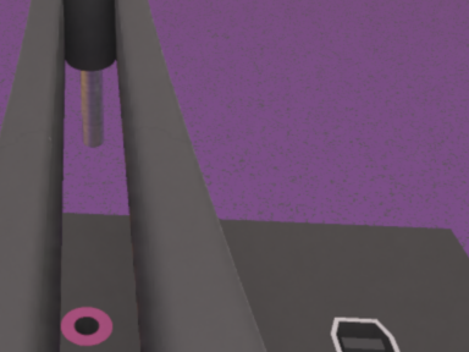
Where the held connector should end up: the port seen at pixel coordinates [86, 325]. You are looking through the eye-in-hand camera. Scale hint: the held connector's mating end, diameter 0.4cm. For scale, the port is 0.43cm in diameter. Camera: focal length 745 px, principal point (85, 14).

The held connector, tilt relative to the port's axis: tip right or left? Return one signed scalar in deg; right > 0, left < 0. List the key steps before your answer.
Tip at (93, 143)
20 mm back along its center line: (90, 48)
If it were straight, that would be at (94, 42)
The difference has a component of 4.1 px left
At about 5.79 px/mm, that's 4.1 / 5.79 = 0.7 mm
Its top leans asin(0.7 / 20) = 2° that way, so its tip points right
Final answer: 2

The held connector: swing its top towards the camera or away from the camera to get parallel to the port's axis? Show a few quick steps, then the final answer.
Tip at (93, 143)
20 mm back along its center line: (90, 48)
If it were straight, that would be at (94, 42)
The difference has a component of 5.0 px towards the camera
At about 2.27 px/mm, that's 5.0 / 2.27 = 2.2 mm
Its top leans asin(2.2 / 20) = 6° that way, so its tip points away from the camera
Final answer: away

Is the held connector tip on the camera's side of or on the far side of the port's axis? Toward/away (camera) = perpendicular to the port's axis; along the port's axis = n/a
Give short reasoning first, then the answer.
Tip at (93, 143), port at (86, 325)
Gap along the axis ≈ 21.4 mm
Pushed straight in, it lands at (92, 239)
Its miss has a component of 85.5 px away from the camera
Scale that way ≈ 3.82 px/mm
Offset = 85.5 / 3.82 = 22.4 mm
Final answer: far side
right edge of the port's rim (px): (99, 326)
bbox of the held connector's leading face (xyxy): [86, 138, 101, 147]
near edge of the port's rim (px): (86, 335)
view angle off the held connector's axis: 53°
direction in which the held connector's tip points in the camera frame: [0.03, 0.89, 0.45]
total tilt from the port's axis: 7°
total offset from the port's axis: 22.4 mm
